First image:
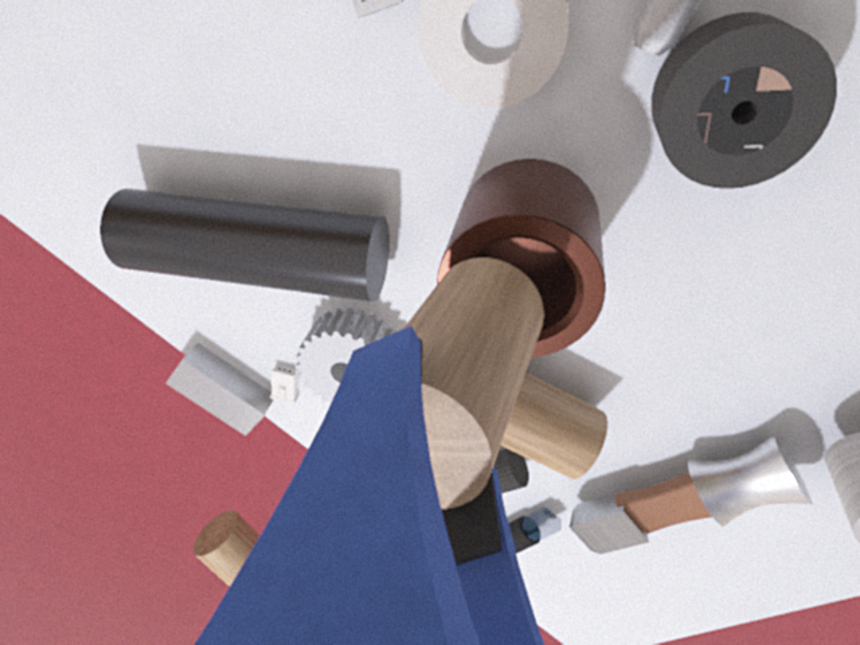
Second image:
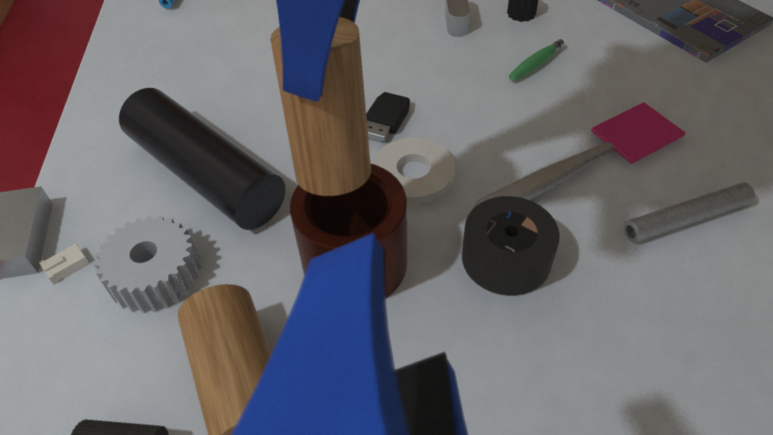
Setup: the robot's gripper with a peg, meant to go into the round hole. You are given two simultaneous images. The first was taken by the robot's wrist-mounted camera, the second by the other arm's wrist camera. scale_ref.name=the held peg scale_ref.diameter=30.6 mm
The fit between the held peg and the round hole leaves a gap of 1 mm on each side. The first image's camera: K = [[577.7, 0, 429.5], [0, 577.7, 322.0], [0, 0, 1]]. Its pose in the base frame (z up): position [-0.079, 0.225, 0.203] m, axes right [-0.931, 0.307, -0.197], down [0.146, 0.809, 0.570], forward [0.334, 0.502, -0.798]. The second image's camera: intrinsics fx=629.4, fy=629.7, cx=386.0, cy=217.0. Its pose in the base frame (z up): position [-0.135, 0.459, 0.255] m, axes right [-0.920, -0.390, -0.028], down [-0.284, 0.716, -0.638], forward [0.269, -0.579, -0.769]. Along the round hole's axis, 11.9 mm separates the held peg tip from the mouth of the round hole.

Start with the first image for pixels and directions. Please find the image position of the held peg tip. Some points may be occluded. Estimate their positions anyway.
(487, 310)
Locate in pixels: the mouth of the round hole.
(518, 292)
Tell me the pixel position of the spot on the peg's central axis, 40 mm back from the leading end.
(443, 391)
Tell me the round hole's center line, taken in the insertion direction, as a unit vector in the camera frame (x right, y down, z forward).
[0.20, -0.57, 0.80]
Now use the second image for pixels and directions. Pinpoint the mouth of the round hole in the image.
(348, 201)
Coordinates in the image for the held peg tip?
(333, 172)
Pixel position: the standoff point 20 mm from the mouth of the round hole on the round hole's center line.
(344, 168)
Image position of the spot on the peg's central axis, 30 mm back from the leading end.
(324, 107)
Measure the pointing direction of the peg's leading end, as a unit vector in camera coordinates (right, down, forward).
[0.05, 0.76, 0.65]
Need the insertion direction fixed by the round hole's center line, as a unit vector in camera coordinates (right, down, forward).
[0.03, 0.64, 0.77]
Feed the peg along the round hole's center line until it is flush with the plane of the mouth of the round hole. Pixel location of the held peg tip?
(336, 191)
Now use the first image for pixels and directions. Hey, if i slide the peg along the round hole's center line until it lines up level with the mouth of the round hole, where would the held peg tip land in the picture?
(492, 287)
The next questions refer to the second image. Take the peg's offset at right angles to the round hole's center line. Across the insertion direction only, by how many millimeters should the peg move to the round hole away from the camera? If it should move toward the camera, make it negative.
-6.3 mm
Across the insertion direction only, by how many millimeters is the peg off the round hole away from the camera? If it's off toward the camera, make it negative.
+6.3 mm
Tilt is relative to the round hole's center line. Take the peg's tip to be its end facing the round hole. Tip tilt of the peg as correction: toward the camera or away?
As correction, the tip should be tilted 10° away from the camera.
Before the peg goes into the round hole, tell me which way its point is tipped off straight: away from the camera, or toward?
Toward
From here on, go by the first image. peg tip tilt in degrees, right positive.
8
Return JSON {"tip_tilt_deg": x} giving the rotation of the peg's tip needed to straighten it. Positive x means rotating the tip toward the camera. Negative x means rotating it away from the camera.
{"tip_tilt_deg": 6}
